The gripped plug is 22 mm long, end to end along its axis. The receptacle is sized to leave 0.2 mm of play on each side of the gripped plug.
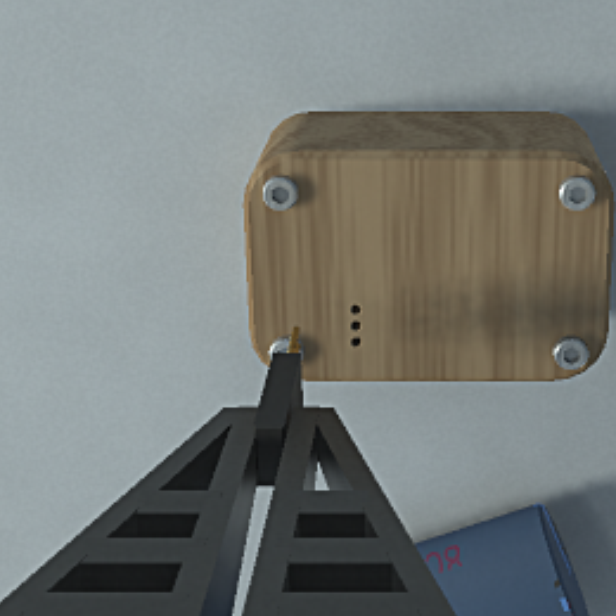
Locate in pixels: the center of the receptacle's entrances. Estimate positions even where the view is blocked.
[356, 326]

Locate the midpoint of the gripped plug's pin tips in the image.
[297, 345]

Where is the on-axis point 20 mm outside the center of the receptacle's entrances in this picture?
[345, 407]

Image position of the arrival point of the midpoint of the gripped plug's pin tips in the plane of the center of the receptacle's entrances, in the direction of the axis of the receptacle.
[304, 316]

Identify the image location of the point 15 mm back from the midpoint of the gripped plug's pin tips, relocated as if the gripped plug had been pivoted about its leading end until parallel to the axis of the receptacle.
[281, 411]

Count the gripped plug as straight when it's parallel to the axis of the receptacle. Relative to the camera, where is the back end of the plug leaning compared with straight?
Away from the camera

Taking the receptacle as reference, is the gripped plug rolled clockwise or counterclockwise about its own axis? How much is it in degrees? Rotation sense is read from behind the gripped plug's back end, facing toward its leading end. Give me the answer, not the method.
0°

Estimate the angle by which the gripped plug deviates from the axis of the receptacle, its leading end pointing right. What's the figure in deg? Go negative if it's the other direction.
0

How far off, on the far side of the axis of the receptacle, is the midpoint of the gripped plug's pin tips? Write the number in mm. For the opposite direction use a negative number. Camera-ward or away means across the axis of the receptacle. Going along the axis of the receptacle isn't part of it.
0

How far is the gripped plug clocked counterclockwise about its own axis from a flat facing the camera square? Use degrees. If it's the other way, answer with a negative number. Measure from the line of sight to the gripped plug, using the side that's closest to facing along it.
14
